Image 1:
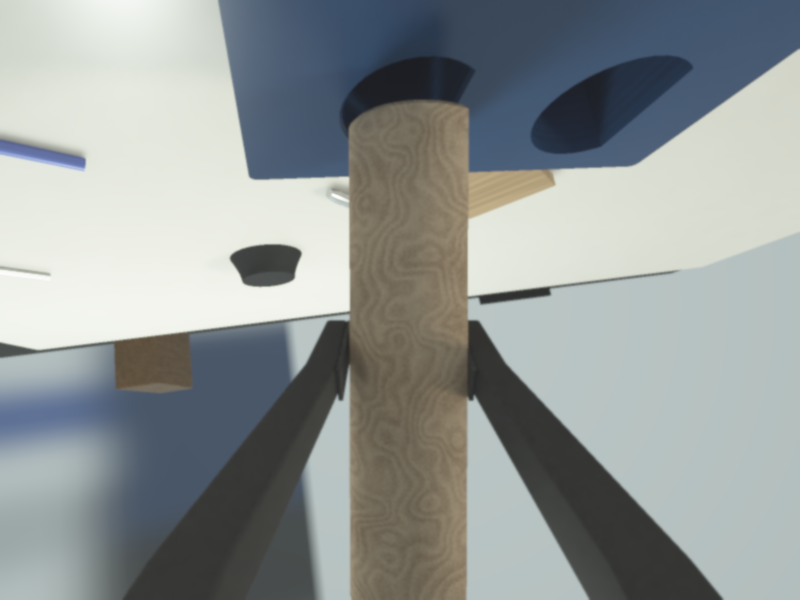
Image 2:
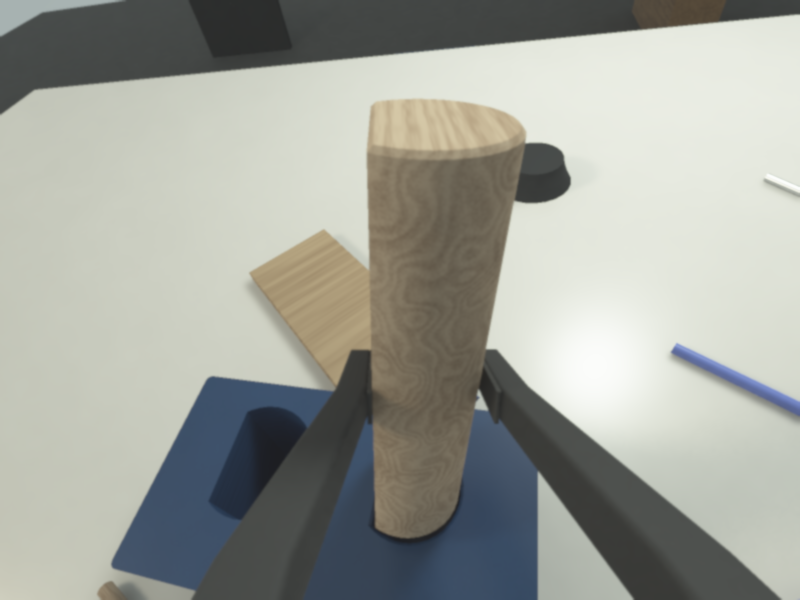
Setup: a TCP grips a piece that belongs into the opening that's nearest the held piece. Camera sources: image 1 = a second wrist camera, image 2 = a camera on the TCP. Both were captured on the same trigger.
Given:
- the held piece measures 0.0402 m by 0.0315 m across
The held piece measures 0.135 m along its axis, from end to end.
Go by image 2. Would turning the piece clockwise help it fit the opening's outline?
Yes.
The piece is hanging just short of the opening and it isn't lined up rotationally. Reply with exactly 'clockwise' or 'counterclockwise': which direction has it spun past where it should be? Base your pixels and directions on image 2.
counterclockwise
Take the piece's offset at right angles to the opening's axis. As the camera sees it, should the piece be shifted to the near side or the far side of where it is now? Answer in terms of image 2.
the far side
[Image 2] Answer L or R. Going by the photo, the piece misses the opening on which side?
L
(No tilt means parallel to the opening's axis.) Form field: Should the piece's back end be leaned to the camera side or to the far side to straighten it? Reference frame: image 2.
The back end should be leaned 9.8° to the camera side.
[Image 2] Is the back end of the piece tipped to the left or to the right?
right
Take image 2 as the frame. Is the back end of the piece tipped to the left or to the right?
right
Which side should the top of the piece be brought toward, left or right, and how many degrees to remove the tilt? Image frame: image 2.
Left, 12.8°
